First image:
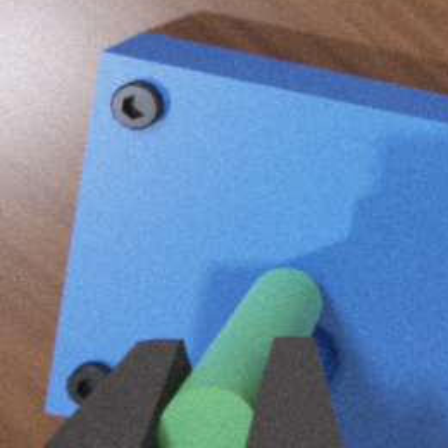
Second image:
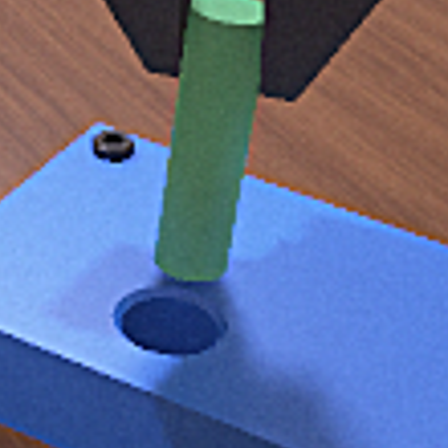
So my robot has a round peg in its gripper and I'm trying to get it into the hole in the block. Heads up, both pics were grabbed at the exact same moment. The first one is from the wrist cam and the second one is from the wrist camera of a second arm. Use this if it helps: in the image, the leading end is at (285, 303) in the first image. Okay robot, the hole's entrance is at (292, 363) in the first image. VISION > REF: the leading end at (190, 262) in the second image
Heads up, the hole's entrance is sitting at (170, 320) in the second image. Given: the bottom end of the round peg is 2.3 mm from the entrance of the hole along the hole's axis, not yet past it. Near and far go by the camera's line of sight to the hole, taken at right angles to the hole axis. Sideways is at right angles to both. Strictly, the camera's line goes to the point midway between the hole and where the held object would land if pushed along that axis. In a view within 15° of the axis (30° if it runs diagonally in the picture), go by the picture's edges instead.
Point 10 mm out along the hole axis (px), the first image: (275, 404)
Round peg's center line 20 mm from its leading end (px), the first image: (244, 373)
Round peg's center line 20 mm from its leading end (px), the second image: (214, 113)
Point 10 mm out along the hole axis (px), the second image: (179, 250)
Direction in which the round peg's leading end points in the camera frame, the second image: [-0.13, 0.83, 0.54]
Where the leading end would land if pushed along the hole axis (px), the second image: (188, 277)
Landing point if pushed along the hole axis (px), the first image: (289, 295)

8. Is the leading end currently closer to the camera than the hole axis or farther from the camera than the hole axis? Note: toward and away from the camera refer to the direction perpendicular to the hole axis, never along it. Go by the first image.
Closer

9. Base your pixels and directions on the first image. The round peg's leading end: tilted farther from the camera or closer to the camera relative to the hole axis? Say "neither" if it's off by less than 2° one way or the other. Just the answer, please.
Farther

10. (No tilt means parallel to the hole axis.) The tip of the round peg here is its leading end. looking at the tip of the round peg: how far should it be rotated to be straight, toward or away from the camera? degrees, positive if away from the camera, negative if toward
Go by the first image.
-4°

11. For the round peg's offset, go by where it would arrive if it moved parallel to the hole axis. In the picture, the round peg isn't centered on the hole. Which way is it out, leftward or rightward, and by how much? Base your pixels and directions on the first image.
Leftward, 4.1 mm
